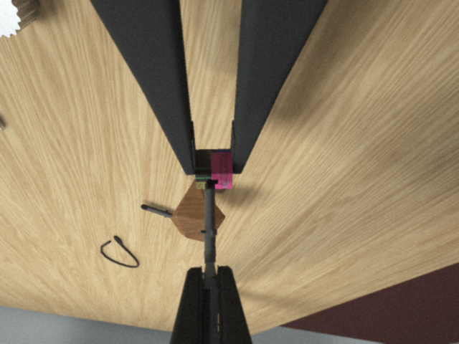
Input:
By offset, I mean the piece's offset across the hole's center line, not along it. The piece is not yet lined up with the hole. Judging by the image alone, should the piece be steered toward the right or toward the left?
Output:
Toward the right
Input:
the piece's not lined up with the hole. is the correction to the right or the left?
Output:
to the right
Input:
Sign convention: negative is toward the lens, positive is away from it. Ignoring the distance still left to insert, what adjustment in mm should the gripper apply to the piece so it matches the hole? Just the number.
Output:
3.8
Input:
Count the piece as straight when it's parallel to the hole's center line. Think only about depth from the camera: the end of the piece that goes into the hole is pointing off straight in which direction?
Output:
Toward the camera
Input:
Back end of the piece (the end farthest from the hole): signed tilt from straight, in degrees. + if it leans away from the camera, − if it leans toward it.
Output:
9°
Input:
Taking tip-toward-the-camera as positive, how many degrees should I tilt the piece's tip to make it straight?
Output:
-9 degrees
